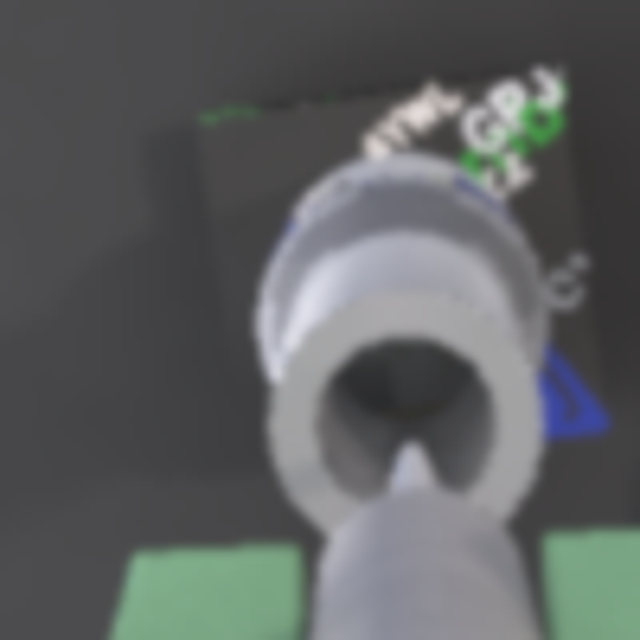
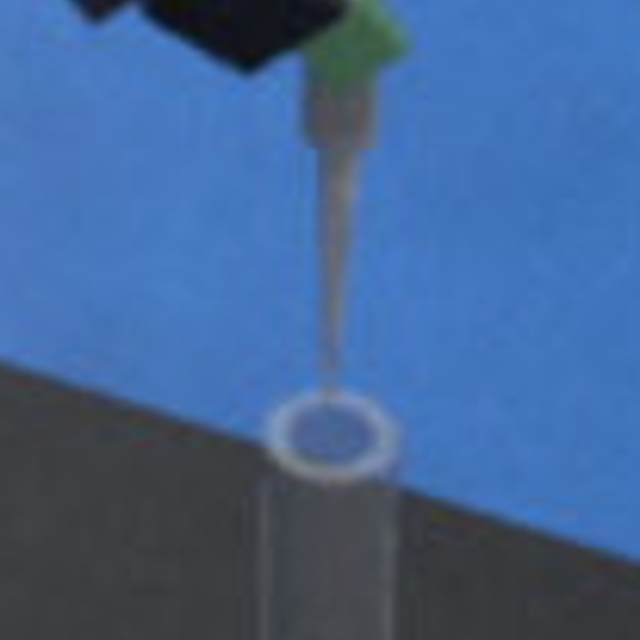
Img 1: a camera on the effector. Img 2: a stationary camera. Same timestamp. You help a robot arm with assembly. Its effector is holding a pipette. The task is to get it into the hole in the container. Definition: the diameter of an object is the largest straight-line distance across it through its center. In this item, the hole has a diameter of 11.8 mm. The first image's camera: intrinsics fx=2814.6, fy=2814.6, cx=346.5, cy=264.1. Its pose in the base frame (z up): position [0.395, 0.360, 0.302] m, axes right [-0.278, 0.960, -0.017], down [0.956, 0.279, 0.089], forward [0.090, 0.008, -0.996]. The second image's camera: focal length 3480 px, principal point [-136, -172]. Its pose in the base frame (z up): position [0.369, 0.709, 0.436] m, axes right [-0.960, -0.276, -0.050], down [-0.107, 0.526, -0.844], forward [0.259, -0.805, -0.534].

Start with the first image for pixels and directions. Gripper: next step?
It's lined up and straight, so push it straight in.
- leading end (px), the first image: [411, 452]
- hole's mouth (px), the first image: [406, 425]
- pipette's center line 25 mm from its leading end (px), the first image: [416, 521]
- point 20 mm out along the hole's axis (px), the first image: [407, 476]
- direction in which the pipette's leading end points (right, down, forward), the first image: [0.01, -0.08, 1.00]
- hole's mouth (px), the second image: [330, 435]
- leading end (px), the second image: [326, 397]
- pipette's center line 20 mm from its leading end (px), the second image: [331, 278]
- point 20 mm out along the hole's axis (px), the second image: [334, 317]
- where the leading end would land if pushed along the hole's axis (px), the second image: [325, 436]
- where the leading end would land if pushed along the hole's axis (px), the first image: [411, 436]
